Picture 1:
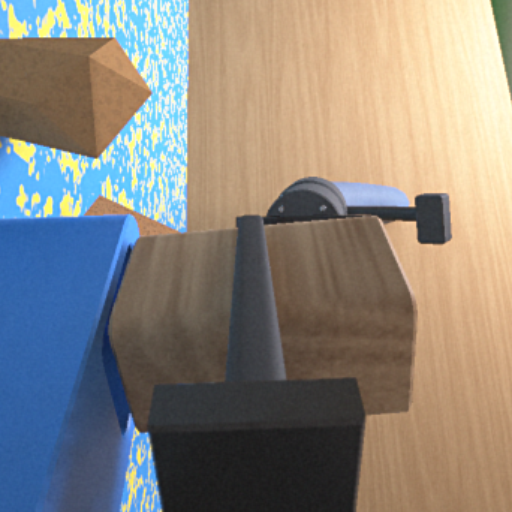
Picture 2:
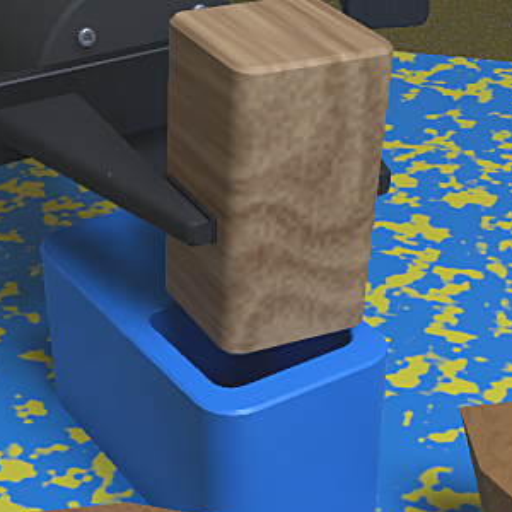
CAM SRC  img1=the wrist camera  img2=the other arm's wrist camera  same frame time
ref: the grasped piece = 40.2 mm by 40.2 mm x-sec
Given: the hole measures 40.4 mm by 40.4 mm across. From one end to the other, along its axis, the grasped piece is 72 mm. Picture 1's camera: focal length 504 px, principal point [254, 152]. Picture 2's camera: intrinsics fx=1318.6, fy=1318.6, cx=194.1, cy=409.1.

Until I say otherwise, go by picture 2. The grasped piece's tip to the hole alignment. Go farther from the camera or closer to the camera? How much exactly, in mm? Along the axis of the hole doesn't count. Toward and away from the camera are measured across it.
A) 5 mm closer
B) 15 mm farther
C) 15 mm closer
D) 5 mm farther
A
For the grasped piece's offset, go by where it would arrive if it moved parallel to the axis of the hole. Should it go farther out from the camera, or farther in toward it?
Farther in toward the camera, 5 mm.
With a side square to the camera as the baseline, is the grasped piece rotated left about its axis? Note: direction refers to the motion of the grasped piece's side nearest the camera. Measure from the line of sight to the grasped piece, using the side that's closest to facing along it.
no
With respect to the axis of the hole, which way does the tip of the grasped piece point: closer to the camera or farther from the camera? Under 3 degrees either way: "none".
none
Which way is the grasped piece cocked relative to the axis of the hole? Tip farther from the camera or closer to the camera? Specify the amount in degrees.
2 degrees closer
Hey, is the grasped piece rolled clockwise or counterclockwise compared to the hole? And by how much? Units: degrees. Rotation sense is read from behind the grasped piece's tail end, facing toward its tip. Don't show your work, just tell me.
5 degrees clockwise
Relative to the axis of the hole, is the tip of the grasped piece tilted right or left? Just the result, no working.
left
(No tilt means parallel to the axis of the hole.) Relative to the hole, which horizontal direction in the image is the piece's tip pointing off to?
Left
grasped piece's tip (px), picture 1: [137, 329]
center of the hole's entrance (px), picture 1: [128, 336]
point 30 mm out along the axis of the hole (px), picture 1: [231, 332]
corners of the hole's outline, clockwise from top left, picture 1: [131, 236], [148, 327], [125, 445], [99, 348]
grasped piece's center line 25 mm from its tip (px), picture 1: [225, 321]
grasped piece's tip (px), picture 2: [261, 305]
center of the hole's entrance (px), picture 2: [249, 326]
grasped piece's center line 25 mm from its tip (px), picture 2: [267, 217]
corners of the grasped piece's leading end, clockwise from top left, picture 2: [164, 286], [289, 258], [363, 325], [230, 358]
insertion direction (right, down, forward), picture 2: [0.03, 0.80, 0.60]
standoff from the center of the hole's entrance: 4 mm
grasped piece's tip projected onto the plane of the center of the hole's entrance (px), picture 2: [261, 316]
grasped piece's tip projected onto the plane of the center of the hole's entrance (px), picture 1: [124, 329]
